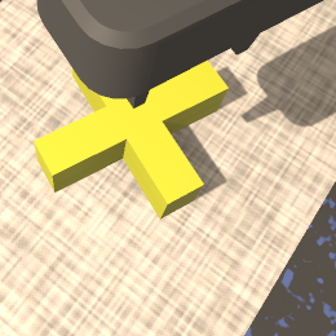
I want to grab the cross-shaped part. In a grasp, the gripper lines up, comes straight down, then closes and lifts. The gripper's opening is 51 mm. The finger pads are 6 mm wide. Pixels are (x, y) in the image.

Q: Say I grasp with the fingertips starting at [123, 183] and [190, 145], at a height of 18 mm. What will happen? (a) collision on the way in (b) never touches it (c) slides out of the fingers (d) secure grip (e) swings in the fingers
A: d
